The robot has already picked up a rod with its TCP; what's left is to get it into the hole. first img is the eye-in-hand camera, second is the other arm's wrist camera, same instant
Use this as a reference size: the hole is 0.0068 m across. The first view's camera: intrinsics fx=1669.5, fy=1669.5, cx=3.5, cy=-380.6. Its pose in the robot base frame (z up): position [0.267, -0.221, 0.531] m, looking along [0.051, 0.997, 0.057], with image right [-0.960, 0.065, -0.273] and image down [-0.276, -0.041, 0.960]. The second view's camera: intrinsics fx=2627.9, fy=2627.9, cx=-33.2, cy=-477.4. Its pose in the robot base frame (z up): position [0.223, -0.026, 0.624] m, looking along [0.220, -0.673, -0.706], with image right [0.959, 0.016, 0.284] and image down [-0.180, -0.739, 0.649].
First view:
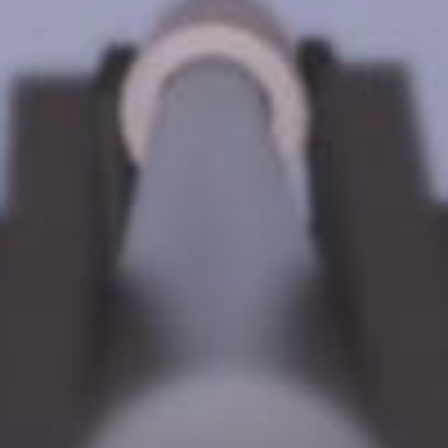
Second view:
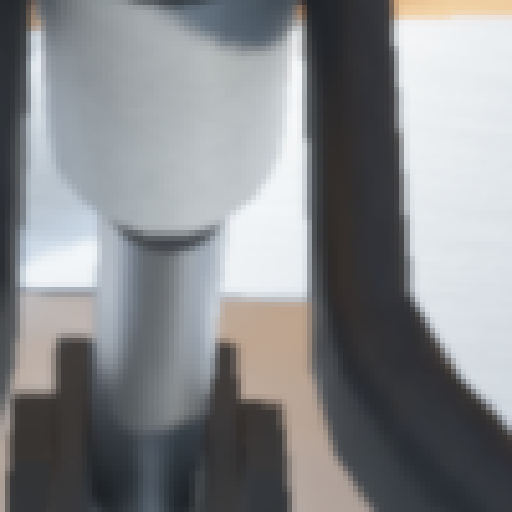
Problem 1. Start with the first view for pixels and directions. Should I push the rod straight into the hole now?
Yes. It's lined up and straight, so push it straight in.

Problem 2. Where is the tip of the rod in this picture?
(210, 131)

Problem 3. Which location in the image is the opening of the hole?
(214, 113)

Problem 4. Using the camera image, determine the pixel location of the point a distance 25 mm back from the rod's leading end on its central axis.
(216, 220)

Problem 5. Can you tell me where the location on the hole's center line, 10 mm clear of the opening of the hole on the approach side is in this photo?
(211, 141)

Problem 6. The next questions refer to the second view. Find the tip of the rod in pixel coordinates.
(166, 186)

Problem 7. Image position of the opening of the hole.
(165, 122)

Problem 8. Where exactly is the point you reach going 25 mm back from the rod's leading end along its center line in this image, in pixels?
(152, 361)

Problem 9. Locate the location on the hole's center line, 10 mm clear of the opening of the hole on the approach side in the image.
(164, 209)

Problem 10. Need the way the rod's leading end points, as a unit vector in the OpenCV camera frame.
[-0.03, -0.59, -0.81]

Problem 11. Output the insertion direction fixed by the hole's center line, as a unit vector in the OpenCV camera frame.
[-0.06, -0.60, -0.80]

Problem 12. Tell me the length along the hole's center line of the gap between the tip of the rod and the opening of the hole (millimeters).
7.5

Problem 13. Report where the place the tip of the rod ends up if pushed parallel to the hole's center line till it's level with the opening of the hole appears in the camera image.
(167, 120)

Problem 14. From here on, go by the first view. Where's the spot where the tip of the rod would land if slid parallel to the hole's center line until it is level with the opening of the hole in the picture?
(212, 111)
